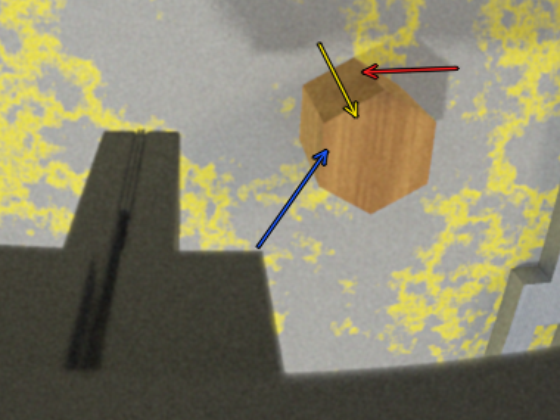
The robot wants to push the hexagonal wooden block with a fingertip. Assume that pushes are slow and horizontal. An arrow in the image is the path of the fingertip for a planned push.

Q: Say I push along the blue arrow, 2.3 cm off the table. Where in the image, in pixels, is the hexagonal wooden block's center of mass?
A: (362, 131)

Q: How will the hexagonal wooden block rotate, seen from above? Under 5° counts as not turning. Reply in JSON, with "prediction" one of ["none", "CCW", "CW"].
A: {"prediction": "CW"}
